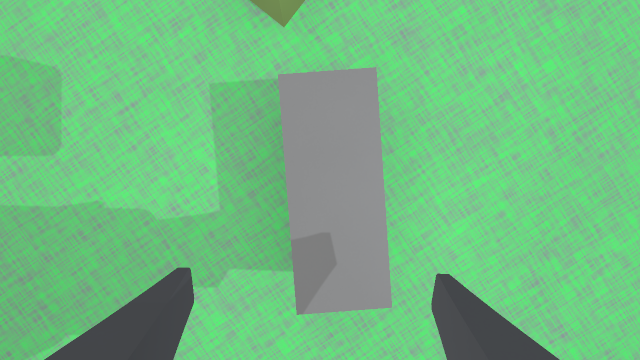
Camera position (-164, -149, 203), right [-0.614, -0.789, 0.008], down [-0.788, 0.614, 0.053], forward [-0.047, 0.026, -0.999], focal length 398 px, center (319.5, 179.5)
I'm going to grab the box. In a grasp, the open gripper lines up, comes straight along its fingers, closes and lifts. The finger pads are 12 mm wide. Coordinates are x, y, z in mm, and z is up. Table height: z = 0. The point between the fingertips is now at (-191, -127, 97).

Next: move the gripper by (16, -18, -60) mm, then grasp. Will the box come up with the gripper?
Yes

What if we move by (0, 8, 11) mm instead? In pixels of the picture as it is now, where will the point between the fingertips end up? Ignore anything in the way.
(286, 322)

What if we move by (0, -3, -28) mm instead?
(320, 255)

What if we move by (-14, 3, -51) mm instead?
(329, 277)
